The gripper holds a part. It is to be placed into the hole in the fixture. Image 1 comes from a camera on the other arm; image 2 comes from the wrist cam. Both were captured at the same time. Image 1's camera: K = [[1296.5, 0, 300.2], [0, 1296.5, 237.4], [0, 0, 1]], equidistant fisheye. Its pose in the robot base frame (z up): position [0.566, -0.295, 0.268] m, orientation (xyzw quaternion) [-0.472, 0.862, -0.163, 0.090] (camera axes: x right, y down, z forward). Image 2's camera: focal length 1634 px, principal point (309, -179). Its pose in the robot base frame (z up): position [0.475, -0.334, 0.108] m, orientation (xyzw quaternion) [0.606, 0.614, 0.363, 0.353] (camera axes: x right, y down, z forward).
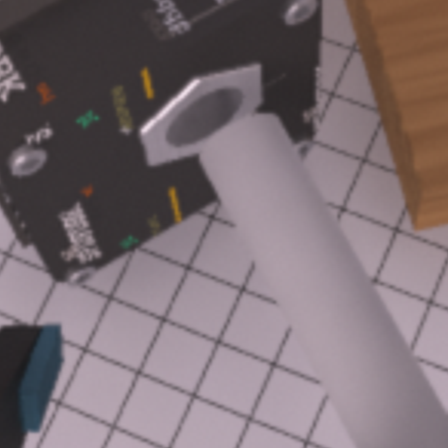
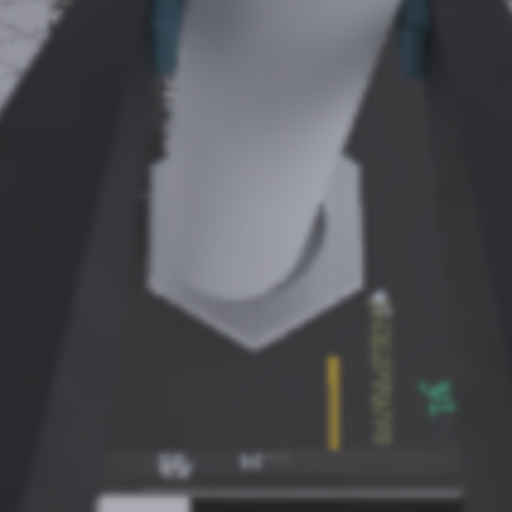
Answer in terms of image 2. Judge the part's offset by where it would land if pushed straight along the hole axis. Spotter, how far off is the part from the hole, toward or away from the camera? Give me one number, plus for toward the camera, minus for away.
+3 mm
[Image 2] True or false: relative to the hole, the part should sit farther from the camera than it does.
True
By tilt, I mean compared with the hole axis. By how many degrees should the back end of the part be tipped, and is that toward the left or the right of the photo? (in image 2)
5.0°, toward the left.
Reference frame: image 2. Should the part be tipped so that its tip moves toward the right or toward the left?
Its tip should move toward the right.
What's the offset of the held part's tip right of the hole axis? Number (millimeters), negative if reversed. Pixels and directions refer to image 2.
-2
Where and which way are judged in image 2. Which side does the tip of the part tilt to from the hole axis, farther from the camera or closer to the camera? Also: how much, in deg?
0.5° farther
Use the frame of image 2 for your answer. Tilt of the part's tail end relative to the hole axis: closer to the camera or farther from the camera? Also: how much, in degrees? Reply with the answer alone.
0.5° closer
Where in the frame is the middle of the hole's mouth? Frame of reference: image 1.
(204, 117)
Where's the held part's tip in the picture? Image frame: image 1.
(239, 140)
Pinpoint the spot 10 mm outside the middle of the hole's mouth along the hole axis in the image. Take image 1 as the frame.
(233, 159)
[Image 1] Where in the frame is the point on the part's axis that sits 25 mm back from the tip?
(304, 256)
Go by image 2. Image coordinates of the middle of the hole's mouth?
(255, 222)
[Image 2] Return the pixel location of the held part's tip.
(234, 227)
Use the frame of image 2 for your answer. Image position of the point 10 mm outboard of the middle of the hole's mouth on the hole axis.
(254, 198)
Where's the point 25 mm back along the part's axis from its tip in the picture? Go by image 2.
(250, 158)
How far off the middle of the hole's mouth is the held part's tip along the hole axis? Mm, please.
9 mm
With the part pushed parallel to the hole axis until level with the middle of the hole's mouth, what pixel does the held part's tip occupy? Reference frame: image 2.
(236, 247)
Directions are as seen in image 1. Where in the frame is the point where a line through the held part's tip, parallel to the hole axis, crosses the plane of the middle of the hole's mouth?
(214, 104)
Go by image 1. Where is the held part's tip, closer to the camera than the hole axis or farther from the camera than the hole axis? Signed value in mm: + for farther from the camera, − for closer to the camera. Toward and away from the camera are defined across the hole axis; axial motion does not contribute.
-2
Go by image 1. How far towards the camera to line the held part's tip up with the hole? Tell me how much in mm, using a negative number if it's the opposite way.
-2
